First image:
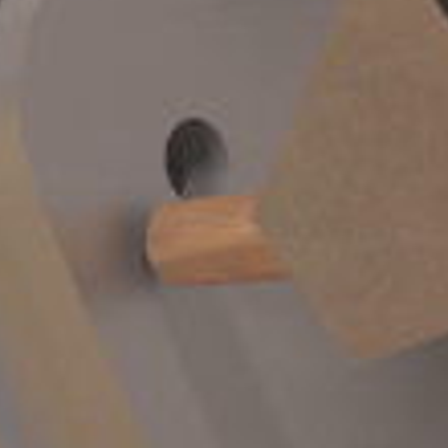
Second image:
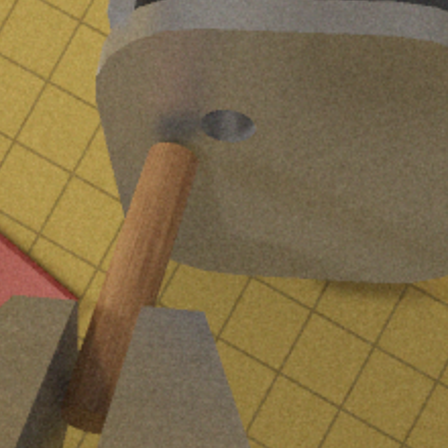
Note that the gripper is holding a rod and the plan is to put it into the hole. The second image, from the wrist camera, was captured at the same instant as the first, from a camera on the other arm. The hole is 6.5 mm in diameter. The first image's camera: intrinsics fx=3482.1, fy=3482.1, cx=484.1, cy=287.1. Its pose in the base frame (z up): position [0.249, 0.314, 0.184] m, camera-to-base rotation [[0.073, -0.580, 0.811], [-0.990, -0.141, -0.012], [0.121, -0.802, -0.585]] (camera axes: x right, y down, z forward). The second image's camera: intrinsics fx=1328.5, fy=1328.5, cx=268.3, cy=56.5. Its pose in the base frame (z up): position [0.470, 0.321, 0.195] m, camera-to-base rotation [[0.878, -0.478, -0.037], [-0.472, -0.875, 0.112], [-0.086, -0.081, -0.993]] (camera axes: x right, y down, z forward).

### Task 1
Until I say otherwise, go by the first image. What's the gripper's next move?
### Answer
Tilt the rod's tail end 2 degrees up in the image and 8 degrees farther from the camera, pivoting on its leading end. Move the rod 0.0055 m up in the image and 0.0050 m farther from the camera. Then guide it straight in.
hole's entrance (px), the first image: (197, 162)
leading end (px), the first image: (182, 243)
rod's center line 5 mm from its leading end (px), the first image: (224, 239)
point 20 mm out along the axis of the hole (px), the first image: (398, 127)
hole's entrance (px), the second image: (227, 126)
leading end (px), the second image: (174, 158)
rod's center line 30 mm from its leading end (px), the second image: (96, 391)
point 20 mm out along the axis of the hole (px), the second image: (207, 278)
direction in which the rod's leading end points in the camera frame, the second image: [0.23, -0.77, 0.60]
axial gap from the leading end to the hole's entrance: 0.0023 m
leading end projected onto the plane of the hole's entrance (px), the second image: (176, 142)
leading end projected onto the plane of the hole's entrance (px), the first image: (160, 246)
